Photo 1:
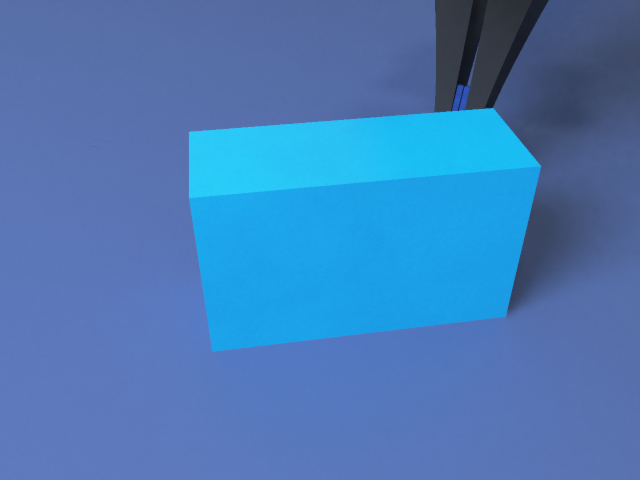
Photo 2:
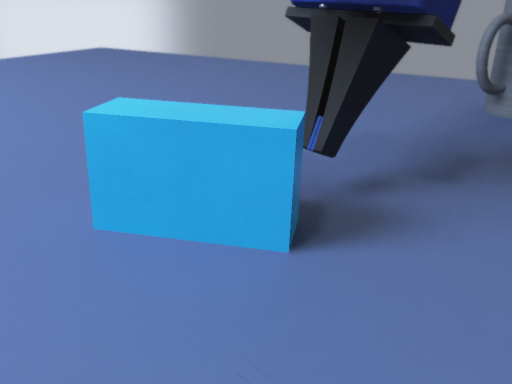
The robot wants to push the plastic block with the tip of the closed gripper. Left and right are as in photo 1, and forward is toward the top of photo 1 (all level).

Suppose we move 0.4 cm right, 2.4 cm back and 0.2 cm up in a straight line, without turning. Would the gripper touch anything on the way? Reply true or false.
false
